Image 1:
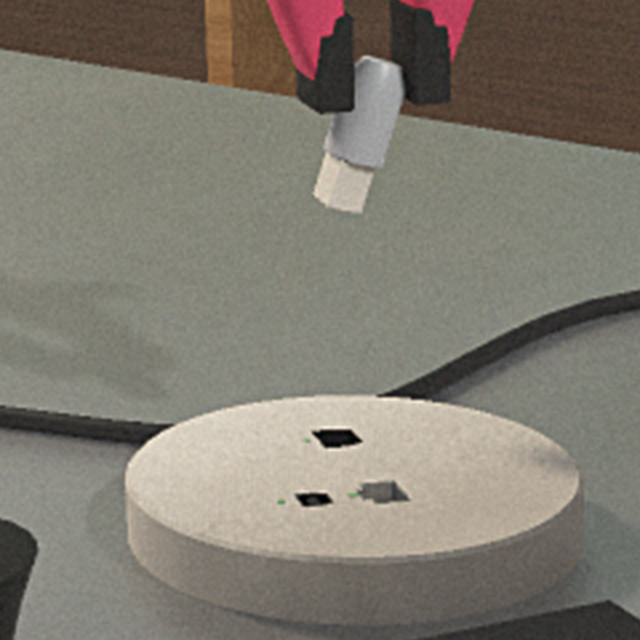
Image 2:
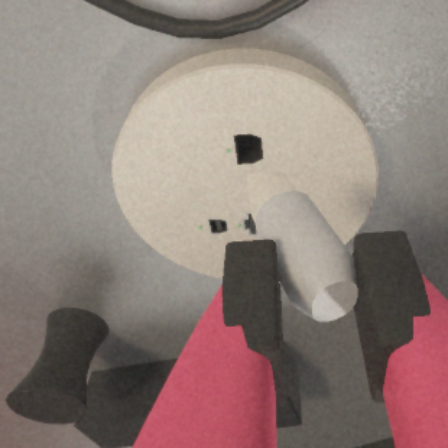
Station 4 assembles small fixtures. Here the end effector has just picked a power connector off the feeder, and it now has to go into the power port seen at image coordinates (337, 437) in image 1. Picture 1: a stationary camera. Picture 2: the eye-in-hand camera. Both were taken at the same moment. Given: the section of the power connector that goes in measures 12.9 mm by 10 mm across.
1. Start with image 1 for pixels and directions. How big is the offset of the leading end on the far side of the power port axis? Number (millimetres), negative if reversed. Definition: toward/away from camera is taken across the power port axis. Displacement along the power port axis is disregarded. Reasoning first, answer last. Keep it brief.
Image 1: leading end at (337, 205), power port at (337, 437)
Image 2: leading end at (266, 190), power port at (249, 149)
Let g be the gap along the axis, d the offset away from image 1's camera, and s the offset to the right in image 1
s ≈ 1.5 mm
In image 1 it looks 61.1 mm out along the axis: 0.94 g + 0.35 d = 61.1
In image 2 it looks 10.5 mm out along the axis: 0.52 g - 0.84 d + 0.13 s = 10.5
Solving: g = 56.5 mm, d = 22.7 mm
Final answer: 22.7
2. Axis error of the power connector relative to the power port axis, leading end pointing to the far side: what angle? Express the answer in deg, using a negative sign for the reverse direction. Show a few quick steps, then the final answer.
If it were straight, the power connector would be seen about 75° from end-on
It's seen about 82° from end-on
Its tail end leans 82 - 75 = 7° to the far side, so its leading end points to the near side
Final answer: -7
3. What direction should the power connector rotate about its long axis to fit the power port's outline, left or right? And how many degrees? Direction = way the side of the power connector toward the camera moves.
left, 1°
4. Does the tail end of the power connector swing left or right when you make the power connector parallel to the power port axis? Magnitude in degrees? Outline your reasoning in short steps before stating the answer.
Leading end at (337, 205)
30 mm back along its center line: (371, 97)
If it were straight, that would be at (335, 95)
The difference has a component of 36.1 px right
At about 3.9 px/mm, that's 36.1 / 3.9 = 9.3 mm
Its tail end leans asin(9.3 / 30) = 18° that way, so its leading end points left
Final answer: left, 18°
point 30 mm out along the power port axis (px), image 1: (334, 328)
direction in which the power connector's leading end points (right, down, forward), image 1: [-0.26, 0.95, 0.17]
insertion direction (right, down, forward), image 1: [0.07, 0.97, 0.21]
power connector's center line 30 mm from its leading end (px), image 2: (313, 267)
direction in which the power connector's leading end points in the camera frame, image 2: [-0.32, -0.58, 0.74]
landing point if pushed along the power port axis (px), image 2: (265, 96)
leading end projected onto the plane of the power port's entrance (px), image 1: (342, 407)
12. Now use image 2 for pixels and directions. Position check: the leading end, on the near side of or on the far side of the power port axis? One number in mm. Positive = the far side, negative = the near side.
-22.5
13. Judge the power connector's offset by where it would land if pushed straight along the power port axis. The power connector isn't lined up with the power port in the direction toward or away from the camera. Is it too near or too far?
Too near
